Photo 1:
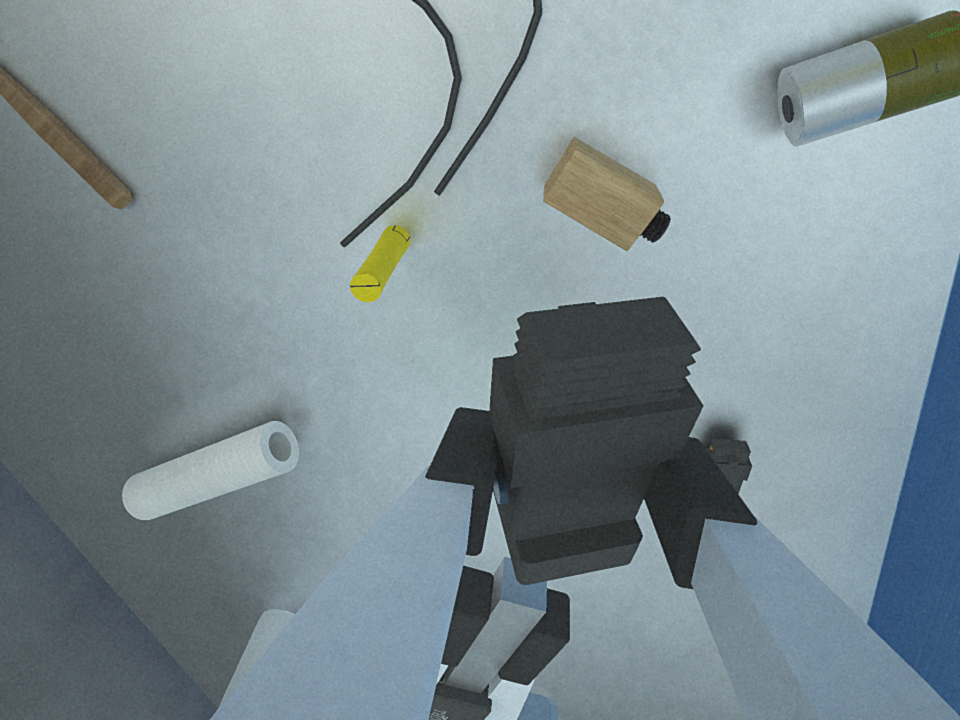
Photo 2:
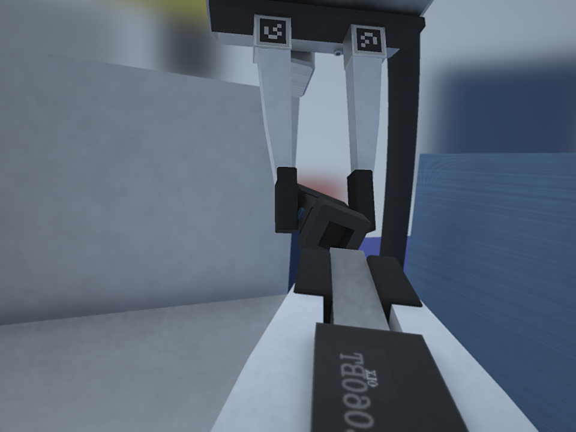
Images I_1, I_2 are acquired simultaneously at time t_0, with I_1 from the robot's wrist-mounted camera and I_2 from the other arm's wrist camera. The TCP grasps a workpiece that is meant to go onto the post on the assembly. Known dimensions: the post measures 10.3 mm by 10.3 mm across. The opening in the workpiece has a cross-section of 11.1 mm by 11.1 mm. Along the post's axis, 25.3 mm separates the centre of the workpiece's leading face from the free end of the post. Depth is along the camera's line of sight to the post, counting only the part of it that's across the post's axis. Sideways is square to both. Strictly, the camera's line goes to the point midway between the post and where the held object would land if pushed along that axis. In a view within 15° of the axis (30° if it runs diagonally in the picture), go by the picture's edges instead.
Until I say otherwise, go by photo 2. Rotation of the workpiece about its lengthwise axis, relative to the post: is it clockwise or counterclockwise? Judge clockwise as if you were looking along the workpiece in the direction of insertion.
counterclockwise
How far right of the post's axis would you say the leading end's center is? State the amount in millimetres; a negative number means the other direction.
-1.8
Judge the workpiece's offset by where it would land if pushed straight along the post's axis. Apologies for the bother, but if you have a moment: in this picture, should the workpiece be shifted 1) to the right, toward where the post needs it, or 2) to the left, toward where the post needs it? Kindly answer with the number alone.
1
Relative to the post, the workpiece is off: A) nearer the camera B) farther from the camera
A
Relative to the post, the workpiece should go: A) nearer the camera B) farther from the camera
B
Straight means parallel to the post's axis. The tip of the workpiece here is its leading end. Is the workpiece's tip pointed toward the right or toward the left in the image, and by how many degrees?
Toward the right, 12°
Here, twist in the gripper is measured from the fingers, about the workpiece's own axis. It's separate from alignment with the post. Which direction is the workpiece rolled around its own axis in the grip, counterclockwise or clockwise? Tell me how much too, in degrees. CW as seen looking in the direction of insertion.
counterclockwise, 20°
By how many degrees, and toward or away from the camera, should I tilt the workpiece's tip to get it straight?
9 degrees, toward the camera.
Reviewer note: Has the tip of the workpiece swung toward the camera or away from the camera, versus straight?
The tip has swung 9° away from the camera.
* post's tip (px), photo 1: (524, 583)
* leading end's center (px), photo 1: (558, 520)
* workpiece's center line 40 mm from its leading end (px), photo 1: (595, 378)
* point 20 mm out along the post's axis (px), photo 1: (558, 535)
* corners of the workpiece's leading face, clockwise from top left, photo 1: (490, 481), (592, 464), (634, 564), (518, 587)
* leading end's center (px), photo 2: (335, 238)
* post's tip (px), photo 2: (344, 264)
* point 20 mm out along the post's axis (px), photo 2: (341, 244)
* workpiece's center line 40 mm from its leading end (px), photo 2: (314, 205)
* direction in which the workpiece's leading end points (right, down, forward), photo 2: [0.13, 0.35, -0.93]
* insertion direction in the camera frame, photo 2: [-0.10, 0.24, -0.97]
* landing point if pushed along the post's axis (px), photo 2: (338, 262)
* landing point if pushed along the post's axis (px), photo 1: (516, 583)
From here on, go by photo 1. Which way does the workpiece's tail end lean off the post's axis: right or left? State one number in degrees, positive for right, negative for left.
-10
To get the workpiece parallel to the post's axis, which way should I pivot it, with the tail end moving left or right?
right
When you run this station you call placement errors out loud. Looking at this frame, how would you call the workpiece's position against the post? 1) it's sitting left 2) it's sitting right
1
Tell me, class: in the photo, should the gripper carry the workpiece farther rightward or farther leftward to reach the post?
It should carry it farther rightward.
